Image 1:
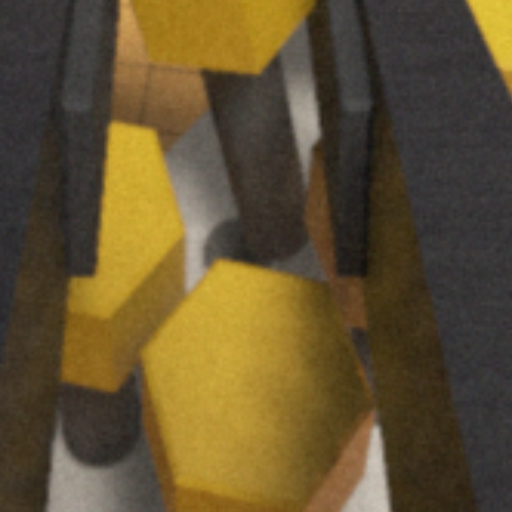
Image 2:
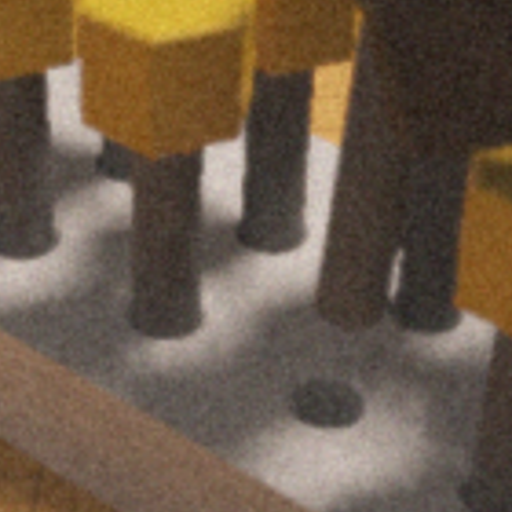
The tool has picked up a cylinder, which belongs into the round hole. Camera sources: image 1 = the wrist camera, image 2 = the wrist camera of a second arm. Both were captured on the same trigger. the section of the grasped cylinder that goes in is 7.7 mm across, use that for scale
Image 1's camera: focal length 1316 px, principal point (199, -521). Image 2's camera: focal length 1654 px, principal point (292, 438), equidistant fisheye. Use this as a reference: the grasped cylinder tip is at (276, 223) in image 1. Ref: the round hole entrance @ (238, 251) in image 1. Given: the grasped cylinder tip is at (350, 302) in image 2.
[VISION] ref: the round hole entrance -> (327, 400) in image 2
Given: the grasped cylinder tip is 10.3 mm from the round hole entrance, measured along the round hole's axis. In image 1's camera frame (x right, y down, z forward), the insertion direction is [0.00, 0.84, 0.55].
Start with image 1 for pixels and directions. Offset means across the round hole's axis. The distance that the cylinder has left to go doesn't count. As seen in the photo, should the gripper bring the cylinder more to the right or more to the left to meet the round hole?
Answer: It should bring it more to the left.
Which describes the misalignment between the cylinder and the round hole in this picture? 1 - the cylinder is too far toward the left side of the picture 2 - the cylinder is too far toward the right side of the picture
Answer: 2
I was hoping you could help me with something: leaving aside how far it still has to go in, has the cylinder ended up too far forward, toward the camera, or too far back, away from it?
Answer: forward
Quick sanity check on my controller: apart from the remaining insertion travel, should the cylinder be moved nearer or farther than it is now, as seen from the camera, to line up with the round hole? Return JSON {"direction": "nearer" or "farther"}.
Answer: {"direction": "farther"}
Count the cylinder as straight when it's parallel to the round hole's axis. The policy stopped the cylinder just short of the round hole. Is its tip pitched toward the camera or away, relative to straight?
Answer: Its tip is pitched away from the camera.
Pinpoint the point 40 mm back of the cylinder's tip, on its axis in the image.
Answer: (227, 11)
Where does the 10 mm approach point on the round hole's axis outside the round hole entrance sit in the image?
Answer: (239, 204)
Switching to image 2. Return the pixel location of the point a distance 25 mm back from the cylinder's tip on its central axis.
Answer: (384, 124)
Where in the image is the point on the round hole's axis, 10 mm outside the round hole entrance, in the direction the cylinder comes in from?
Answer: (333, 329)
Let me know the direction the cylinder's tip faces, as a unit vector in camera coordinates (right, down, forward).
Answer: [-0.10, 0.60, 0.79]
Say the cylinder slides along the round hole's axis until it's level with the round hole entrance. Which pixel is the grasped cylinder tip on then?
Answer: (343, 374)
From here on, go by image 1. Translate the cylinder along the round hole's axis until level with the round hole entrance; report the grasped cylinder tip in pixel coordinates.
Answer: (273, 271)
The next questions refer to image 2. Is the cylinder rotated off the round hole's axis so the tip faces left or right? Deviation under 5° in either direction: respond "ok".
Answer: ok
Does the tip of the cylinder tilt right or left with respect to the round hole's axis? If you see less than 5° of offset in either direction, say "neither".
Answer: neither
